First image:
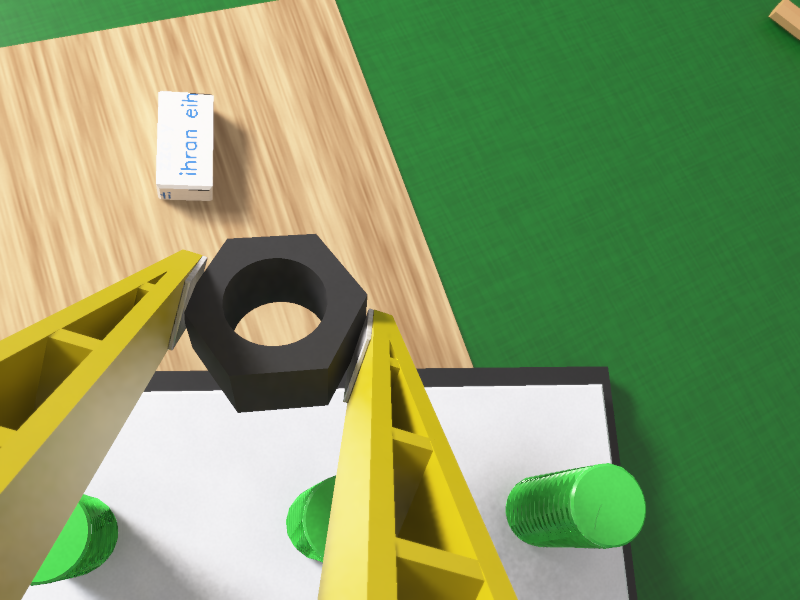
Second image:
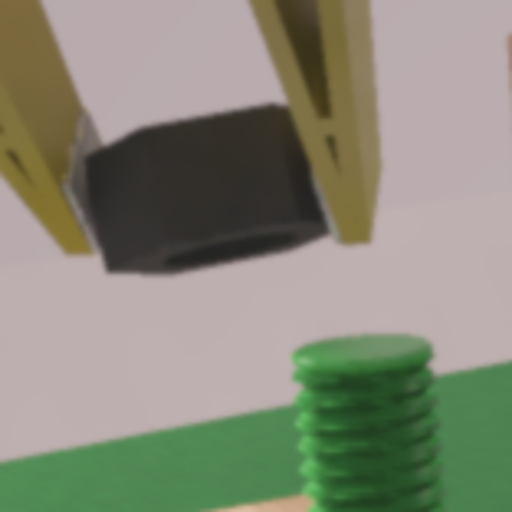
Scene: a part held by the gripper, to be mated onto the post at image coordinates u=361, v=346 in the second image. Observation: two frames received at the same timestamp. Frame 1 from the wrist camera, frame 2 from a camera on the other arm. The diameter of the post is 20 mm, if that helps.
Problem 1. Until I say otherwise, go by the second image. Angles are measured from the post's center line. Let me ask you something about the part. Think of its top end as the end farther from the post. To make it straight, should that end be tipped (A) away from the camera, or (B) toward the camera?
B
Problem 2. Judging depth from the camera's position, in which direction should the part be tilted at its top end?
Toward the camera's position
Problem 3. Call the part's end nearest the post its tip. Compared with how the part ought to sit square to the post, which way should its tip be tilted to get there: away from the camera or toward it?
Away from the camera
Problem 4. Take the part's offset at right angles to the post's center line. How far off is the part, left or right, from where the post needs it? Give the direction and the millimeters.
16.4 mm left
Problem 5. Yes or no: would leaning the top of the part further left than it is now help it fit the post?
no
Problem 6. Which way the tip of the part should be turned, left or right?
It should be turned to the left.
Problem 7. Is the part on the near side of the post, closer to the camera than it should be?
No
